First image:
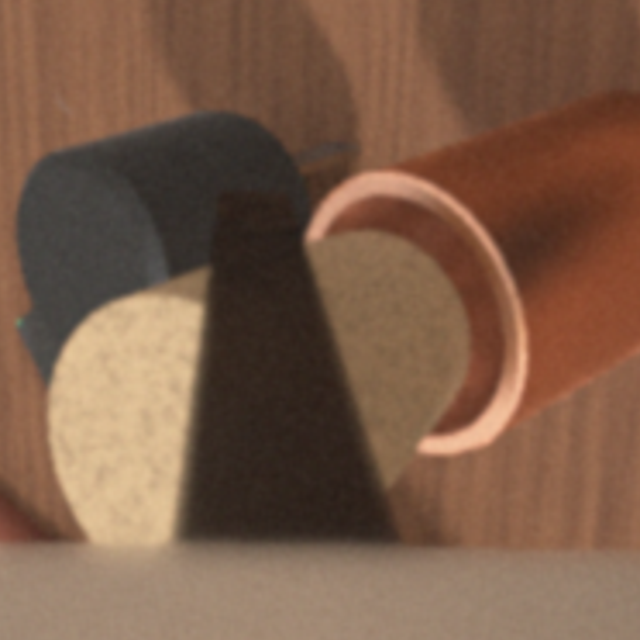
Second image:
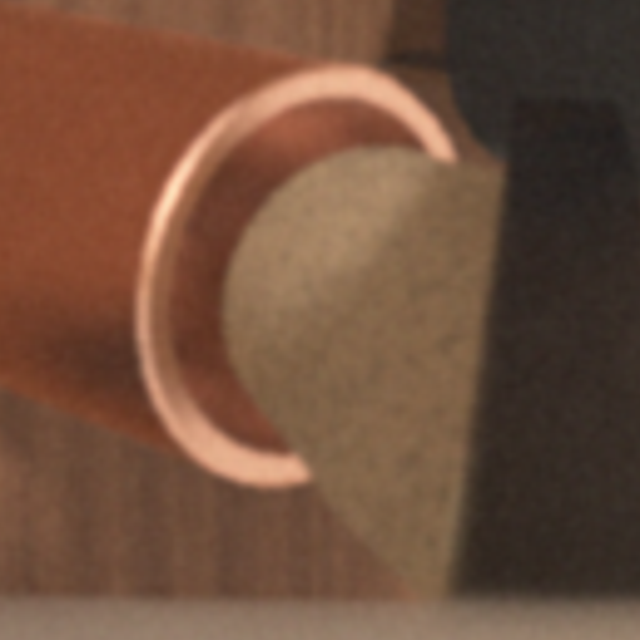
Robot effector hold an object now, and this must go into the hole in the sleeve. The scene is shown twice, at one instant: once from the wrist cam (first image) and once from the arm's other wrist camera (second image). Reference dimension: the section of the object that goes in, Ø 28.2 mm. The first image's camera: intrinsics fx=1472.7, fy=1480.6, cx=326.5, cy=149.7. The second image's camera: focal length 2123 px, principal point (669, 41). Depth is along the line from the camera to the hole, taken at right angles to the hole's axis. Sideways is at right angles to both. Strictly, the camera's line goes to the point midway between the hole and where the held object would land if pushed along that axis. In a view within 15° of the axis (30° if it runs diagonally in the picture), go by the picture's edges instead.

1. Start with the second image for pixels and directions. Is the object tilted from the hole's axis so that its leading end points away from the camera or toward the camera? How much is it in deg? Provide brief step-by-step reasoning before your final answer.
Leading end at (360, 288)
10 mm back along its center line: (426, 332)
If it were straight, that would be at (452, 314)
The difference has a component of 16.8 px toward the camera
At about 9.45 px/mm, that's 16.8 / 9.45 = 1.8 mm
Its tail end leans asin(1.8 / 10) = 10° that way, so its leading end points away from the camera
Answer: away, 10°

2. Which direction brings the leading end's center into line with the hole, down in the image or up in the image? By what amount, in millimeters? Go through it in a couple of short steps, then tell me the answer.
Leading end at (360, 288), hole at (320, 276)
Gap along the axis ≈ 4.8 mm
Pushed straight in, it lands at (318, 276)
Its miss has a component of 0.7 px down in the image
Scale that way ≈ 12.94 px/mm
Offset = 0.7 / 12.94 = 0.1 mm
Answer: up, 0.1 mm

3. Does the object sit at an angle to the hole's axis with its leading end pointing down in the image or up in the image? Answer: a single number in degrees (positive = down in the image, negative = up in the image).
-10
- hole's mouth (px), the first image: (403, 316)
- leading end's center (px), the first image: (376, 330)
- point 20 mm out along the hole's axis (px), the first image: (279, 374)
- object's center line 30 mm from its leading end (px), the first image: (229, 425)
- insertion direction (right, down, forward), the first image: [0.68, -0.22, 0.69]
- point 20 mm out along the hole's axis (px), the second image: (504, 329)
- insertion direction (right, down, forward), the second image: [-0.77, -0.12, 0.63]
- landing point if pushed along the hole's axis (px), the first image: (404, 317)

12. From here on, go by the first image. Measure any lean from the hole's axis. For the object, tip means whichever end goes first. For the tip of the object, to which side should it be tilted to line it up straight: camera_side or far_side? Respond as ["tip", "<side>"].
["tip", "camera_side"]

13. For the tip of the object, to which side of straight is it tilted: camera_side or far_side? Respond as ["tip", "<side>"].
["tip", "far_side"]
